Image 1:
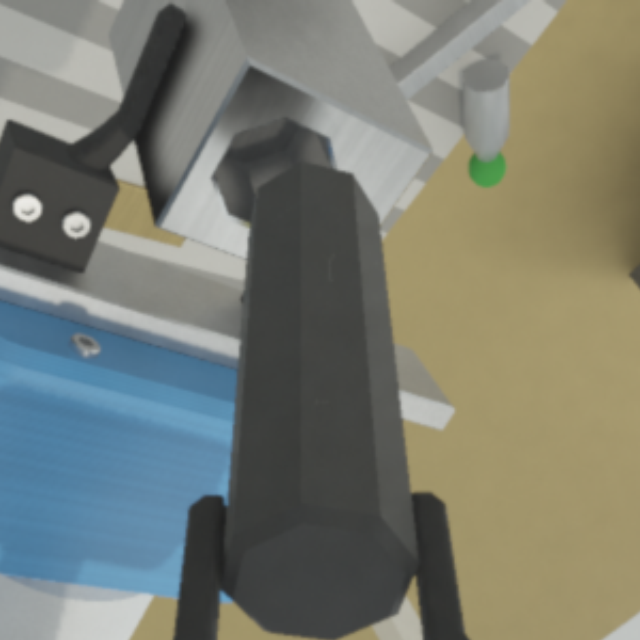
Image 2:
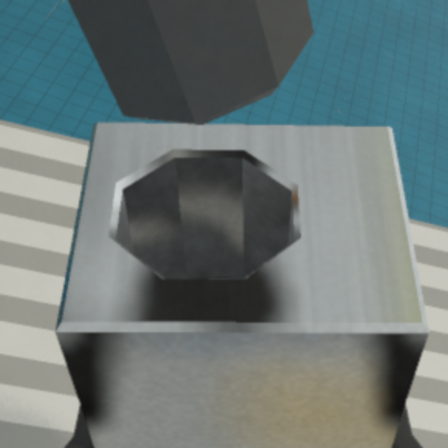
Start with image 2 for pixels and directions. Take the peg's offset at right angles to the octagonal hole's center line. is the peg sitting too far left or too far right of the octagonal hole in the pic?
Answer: too far right
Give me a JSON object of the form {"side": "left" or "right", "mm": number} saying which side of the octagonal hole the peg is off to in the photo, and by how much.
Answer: {"side": "right", "mm": 1.1}
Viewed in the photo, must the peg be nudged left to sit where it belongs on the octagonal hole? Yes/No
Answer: Yes
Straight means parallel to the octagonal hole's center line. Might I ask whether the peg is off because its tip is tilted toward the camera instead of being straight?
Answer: Yes
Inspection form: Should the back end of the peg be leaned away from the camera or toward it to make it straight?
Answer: The back end should be leaned 2° toward the camera.
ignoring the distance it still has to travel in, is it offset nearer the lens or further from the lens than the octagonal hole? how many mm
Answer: further from the lens, 2.8 mm
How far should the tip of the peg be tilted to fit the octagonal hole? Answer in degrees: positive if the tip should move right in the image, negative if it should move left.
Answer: -16°
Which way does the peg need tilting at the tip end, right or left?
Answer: Left
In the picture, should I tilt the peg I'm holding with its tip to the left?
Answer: Yes
